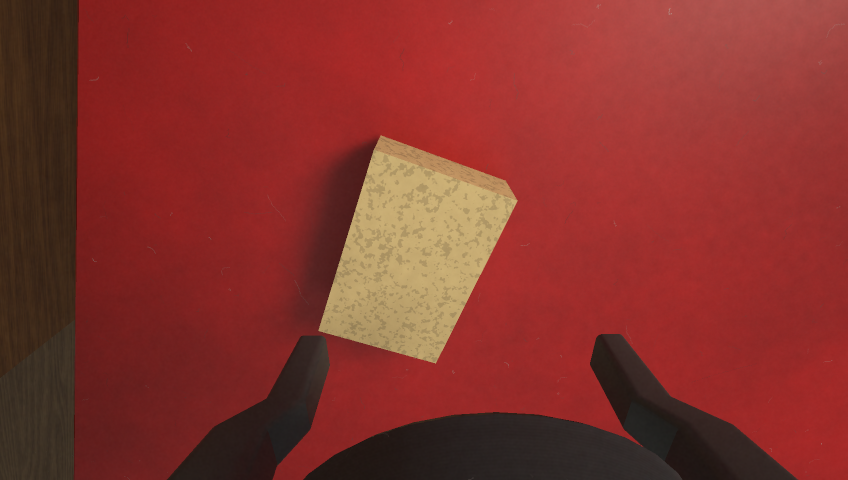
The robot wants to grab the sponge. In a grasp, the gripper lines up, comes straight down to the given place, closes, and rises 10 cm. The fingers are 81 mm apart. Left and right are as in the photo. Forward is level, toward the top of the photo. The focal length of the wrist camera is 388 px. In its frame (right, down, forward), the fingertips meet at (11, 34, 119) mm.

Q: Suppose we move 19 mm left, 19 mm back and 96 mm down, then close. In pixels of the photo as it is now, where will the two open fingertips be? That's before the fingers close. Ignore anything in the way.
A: (336, 254) and (484, 253)

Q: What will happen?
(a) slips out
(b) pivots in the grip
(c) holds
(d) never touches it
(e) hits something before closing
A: c
